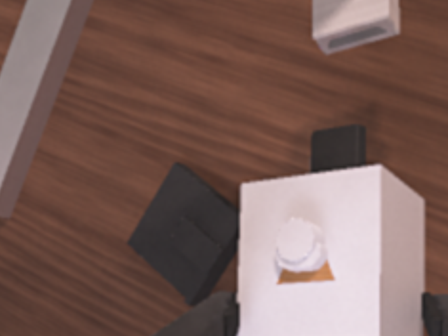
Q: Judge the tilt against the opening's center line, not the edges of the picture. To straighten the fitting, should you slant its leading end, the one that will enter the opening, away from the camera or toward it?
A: away
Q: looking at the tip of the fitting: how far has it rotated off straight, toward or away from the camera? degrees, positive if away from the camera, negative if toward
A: -9°
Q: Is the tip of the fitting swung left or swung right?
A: It's swung right.
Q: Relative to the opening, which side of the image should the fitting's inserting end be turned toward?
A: Left
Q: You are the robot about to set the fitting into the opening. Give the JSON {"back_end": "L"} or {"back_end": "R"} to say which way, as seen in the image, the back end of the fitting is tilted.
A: {"back_end": "L"}
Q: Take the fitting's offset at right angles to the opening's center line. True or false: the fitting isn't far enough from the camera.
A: False
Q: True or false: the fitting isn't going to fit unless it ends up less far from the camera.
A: True
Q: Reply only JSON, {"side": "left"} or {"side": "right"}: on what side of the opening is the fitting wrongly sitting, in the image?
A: {"side": "left"}
